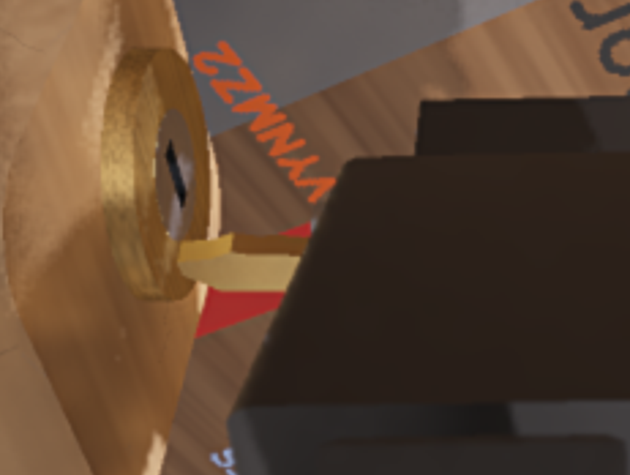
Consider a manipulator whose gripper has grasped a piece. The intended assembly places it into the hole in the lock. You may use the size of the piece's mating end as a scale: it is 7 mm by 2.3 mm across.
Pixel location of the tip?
[182, 258]
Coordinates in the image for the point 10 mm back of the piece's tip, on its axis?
[290, 258]
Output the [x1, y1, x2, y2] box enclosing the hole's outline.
[164, 137, 186, 211]
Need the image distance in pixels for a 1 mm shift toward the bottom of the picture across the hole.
10.2
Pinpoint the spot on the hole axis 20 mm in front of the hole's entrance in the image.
[379, 171]
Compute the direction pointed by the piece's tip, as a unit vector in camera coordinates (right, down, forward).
[-1.00, 0.01, 0.01]
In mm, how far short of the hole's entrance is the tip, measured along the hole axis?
2.8 mm
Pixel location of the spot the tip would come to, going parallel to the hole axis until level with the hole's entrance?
[151, 259]
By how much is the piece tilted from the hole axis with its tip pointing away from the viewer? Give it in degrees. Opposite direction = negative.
-1
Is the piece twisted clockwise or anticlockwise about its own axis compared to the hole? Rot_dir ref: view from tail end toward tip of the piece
anticlockwise
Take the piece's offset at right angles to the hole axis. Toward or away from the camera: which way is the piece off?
Toward the camera
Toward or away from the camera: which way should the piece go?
Away from the camera
